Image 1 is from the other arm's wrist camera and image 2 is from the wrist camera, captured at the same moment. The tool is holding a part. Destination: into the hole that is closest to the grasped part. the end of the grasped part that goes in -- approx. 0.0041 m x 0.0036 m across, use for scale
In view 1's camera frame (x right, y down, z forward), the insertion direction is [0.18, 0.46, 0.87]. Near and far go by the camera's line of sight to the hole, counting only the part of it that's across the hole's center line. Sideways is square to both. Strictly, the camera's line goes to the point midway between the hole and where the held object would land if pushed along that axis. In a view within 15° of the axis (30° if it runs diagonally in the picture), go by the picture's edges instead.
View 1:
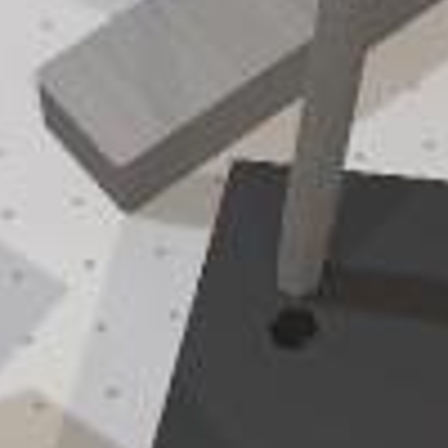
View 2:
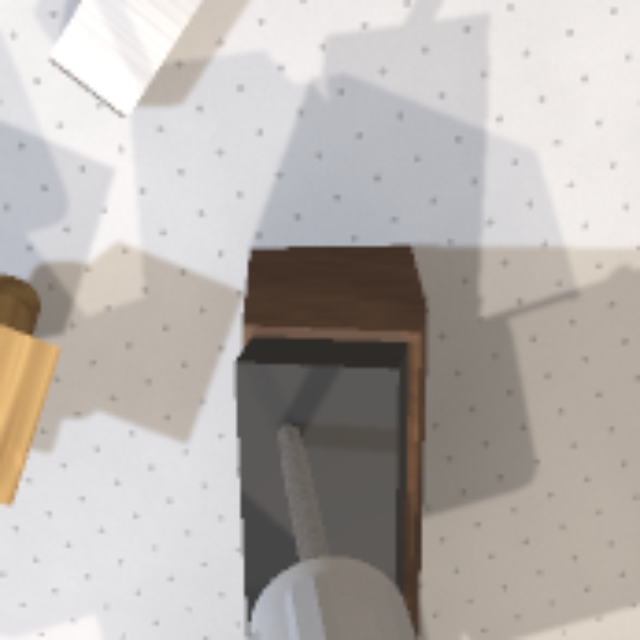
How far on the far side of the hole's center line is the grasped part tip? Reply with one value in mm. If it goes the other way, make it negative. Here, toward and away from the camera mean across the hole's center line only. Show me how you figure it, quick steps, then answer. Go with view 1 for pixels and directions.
View 1: tip at (297, 278), hole at (293, 328)
View 2: tip at (288, 435), hole at (293, 460)
Let g be the gap along the axis, d the offset away from view 1's camera, and s the offset to the right in view 1
s ≈ 1.7 mm
In view 1 it looks 4.0 mm out along the axis: 0.51 g + 0.86 d - 0.01 s = 4.0
In view 2 it looks -3.3 mm out along the axis: 0.41 g - 0.52 d - 0.75 s = -3.3
Solving: g = 0.6 mm, d = 4.3 mm
So: 4.3
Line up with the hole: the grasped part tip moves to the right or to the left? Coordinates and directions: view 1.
Left
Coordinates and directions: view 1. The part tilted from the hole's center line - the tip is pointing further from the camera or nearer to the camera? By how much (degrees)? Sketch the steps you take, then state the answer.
Tip at (297, 278)
30 mm back along its center line: (332, 88)
If it were straight, that would be at (230, 79)
The difference has a component of 33.6 px nearer to the camera
At about 10.77 px/mm, that's 33.6 / 10.77 = 3.1 mm
Its rear end leans asin(3.1 / 30) = 6° that way, so its tip points further from the camera
So: 6° further
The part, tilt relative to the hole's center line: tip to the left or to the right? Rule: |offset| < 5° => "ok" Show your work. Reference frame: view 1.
Tip at (297, 278)
30 mm back along its center line: (332, 88)
If it were straight, that would be at (230, 79)
The difference has a component of 93.1 px to the right
At about 13.25 px/mm, that's 93.1 / 13.25 = 7.0 mm
Its rear end leans asin(7.0 / 30) = 13° that way, so its tip points to the left
So: Left
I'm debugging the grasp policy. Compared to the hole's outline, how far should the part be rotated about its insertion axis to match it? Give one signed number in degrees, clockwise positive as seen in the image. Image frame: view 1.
-17°
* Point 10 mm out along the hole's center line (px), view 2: (282, 483)
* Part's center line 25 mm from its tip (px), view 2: (300, 490)
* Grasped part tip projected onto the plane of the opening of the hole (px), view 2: (289, 433)
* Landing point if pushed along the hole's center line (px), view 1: (298, 281)
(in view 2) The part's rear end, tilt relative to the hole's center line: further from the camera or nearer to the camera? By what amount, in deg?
8° nearer
